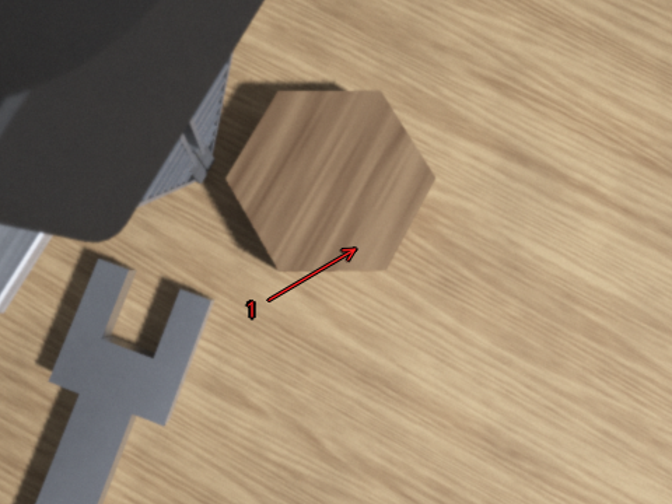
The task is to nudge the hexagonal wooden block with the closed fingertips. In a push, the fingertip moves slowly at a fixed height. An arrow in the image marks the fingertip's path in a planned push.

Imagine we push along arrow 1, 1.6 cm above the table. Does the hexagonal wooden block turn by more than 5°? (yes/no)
yes
